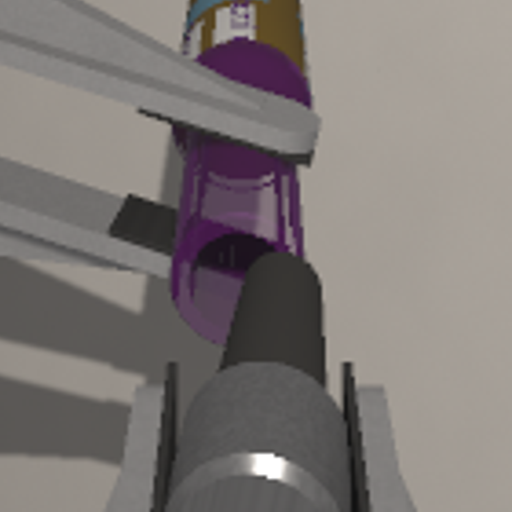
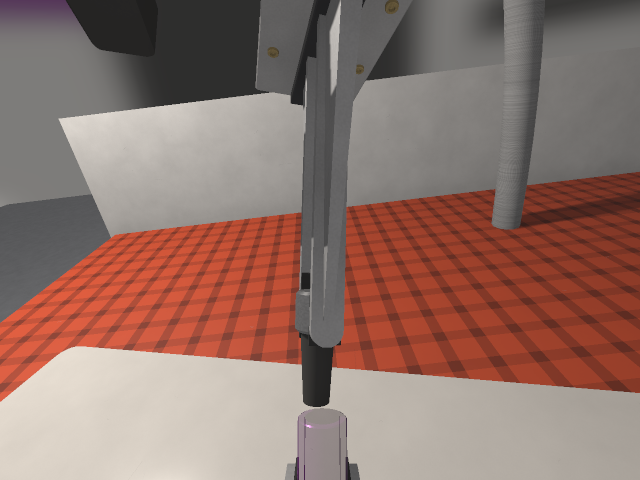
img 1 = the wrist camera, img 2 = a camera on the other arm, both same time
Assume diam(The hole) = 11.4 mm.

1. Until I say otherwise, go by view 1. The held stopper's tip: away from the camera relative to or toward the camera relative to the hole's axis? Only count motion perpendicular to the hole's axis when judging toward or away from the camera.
toward

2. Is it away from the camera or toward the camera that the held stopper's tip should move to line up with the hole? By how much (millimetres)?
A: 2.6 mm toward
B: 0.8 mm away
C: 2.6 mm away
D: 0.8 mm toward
B

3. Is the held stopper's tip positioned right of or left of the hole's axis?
right

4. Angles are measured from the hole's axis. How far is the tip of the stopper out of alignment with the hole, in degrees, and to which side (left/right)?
5 degrees, right
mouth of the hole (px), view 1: [238, 281]
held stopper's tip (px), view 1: [282, 291]
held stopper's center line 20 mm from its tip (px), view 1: [268, 412]
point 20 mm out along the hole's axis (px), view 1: [235, 399]
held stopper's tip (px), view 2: [316, 400]
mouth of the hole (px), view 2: [322, 416]
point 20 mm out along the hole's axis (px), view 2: [322, 352]
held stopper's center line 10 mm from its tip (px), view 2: [316, 370]
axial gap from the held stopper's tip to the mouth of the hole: 3.3 mm
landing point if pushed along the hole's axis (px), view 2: [316, 411]
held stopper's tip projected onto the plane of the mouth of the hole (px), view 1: [281, 274]
